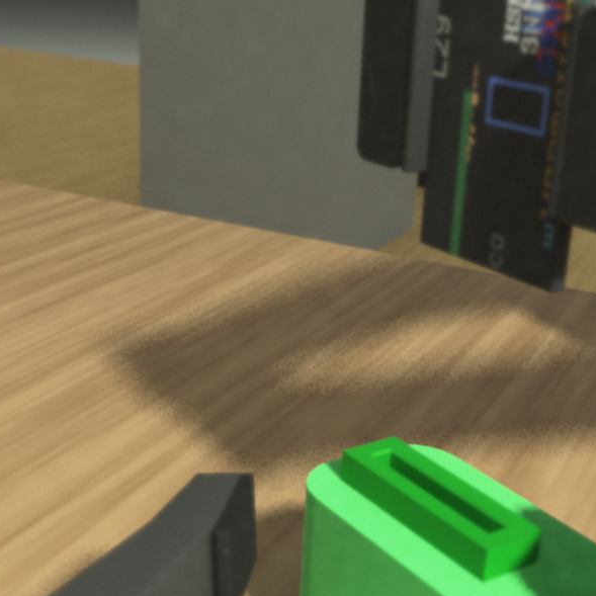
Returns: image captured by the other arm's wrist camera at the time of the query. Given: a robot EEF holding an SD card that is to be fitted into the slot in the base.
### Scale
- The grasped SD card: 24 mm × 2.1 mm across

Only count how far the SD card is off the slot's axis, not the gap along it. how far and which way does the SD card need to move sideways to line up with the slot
3 mm left

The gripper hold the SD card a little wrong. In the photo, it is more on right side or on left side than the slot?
Right side

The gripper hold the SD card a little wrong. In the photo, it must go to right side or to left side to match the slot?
Left side

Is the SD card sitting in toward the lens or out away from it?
in
